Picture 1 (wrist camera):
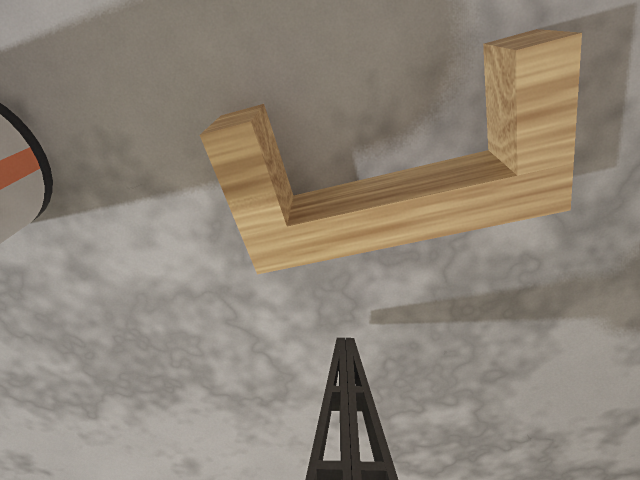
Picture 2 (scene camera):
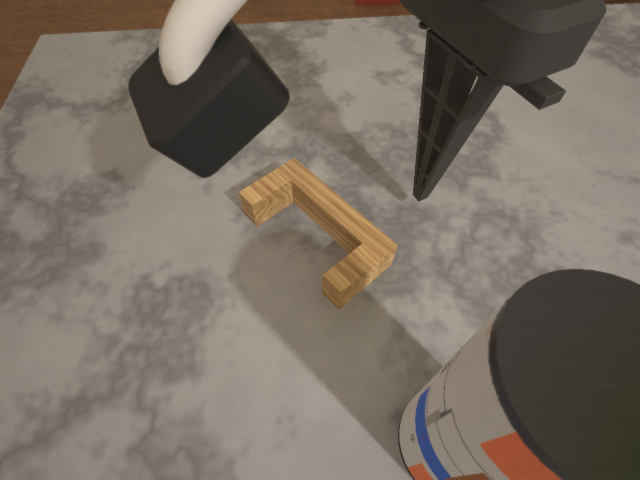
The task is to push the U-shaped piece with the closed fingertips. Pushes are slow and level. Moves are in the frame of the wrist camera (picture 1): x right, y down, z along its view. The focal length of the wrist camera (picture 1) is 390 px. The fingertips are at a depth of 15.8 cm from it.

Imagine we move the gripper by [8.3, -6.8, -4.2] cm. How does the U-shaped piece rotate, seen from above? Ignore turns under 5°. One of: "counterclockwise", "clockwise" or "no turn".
no turn

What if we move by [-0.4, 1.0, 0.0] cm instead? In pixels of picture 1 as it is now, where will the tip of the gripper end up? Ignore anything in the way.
[335, 370]
